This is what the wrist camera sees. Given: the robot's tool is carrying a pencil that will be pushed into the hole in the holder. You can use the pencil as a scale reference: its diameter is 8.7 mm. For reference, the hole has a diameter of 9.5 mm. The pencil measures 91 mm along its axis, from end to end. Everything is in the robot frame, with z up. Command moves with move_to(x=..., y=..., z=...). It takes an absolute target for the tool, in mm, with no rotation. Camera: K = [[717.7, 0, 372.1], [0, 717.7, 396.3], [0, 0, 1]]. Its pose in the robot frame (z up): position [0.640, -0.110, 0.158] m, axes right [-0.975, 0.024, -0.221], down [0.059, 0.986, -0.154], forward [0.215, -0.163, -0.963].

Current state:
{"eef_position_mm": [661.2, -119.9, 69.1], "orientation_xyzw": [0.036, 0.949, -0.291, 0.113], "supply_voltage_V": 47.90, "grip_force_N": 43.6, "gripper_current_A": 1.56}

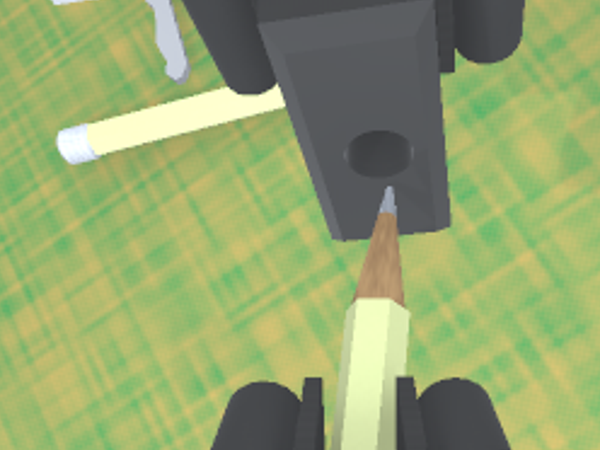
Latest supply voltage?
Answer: 47.90 V

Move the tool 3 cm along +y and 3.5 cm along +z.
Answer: move_to(x=661.2, y=-89.9, z=104.1)
